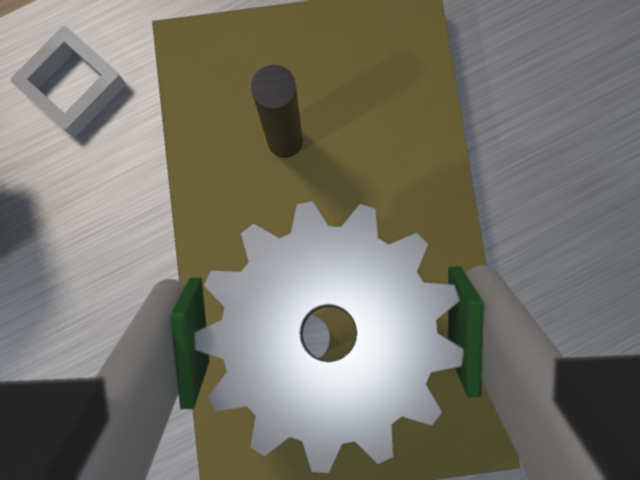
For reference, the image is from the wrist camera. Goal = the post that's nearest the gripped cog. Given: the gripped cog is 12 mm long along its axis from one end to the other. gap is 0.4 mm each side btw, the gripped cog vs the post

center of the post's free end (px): (305, 338)
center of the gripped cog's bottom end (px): (329, 333)
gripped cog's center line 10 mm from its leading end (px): (328, 333)
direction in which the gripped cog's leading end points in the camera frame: [0.03, 0.14, 0.99]
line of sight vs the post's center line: 2°
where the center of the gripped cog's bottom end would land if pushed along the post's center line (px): (329, 333)
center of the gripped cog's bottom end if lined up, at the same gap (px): (305, 338)
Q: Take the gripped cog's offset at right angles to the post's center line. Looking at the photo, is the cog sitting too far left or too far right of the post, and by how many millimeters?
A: Too far right, 4.1 mm
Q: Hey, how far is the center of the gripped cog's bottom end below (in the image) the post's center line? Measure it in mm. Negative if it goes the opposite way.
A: -0.7
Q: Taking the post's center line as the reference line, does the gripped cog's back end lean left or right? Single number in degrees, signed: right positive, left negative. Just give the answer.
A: -1
